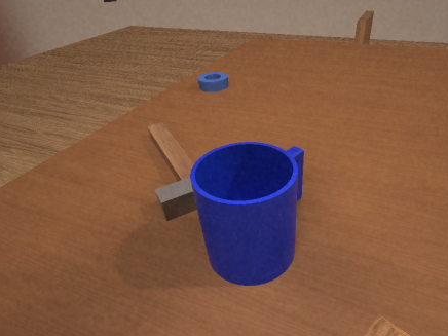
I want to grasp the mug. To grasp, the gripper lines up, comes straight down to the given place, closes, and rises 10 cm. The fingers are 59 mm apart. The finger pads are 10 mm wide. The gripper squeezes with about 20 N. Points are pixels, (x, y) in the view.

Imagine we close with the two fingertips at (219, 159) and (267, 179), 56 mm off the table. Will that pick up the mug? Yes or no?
No
